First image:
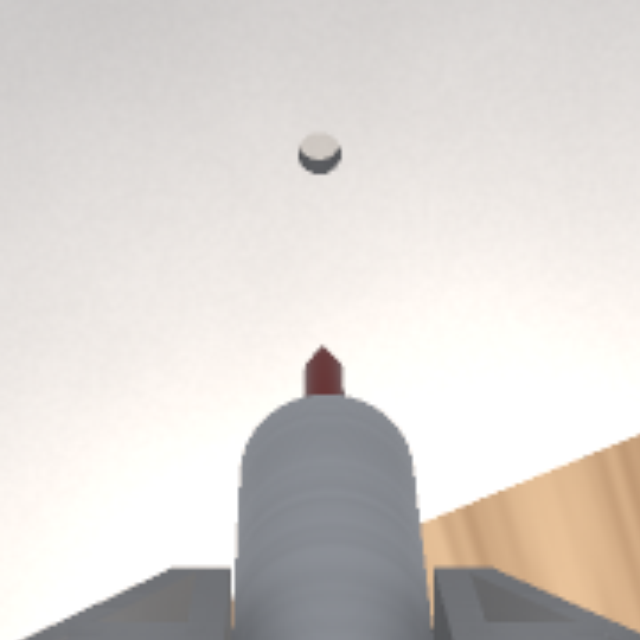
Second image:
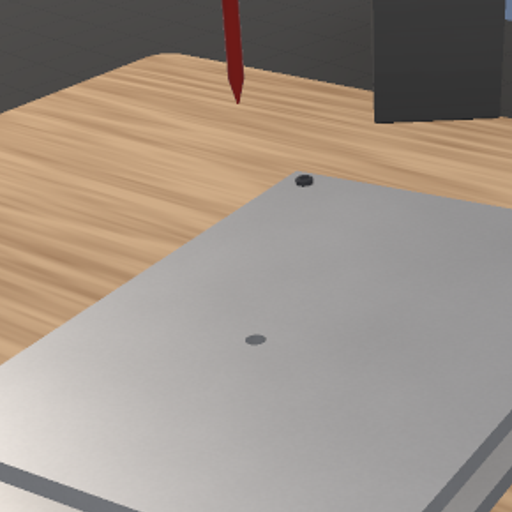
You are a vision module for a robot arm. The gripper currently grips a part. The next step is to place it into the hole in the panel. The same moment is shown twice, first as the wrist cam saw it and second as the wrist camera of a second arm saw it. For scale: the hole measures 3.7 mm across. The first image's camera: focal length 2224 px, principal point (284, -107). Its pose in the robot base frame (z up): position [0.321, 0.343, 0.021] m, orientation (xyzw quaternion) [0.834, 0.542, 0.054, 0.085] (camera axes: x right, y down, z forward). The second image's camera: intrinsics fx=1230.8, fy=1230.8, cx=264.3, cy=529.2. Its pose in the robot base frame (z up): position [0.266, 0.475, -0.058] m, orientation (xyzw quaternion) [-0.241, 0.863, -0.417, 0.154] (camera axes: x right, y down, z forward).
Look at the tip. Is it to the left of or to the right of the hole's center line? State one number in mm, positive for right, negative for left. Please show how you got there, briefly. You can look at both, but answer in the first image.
Tip at (322, 348), hole at (319, 153)
Gap along the axis ≈ 40.6 mm
Pushed straight in, it lands at (315, 156)
Its miss has a component of 4.1 px left
Scale that way ≈ 11.75 px/mm
Offset = 4.1 / 11.75 = 0.3 mm
Answer: -0.3
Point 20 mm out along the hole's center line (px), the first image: (323, 236)
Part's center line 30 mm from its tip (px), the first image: (330, 573)
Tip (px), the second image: (238, 103)
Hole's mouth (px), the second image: (255, 339)
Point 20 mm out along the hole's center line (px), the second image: (247, 231)
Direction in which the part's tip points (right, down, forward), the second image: [0.07, 0.80, 0.60]
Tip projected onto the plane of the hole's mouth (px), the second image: (256, 338)
